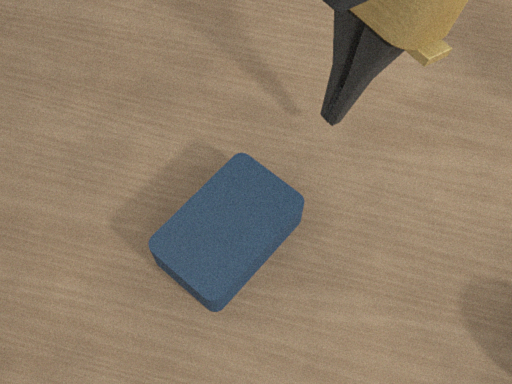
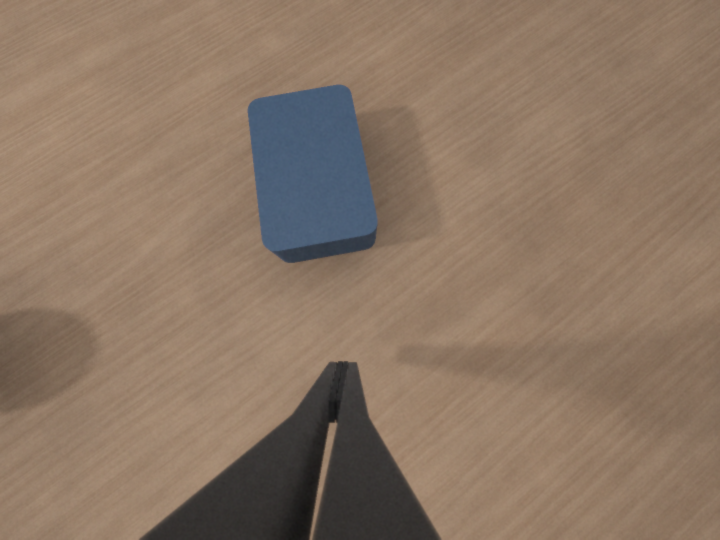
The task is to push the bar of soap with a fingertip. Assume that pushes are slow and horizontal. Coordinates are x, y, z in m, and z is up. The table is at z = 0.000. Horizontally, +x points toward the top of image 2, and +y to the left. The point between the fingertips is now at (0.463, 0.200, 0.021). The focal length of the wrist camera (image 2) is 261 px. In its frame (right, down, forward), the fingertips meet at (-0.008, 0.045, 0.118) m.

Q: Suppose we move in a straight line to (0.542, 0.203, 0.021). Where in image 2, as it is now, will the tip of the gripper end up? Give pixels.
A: (338, 206)

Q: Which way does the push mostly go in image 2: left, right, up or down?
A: up

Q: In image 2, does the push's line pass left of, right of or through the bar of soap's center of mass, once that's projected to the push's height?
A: Right of it

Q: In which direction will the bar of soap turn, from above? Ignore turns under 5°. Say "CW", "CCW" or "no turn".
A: CCW

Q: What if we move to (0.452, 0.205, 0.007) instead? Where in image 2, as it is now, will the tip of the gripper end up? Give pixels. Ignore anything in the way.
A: (334, 387)
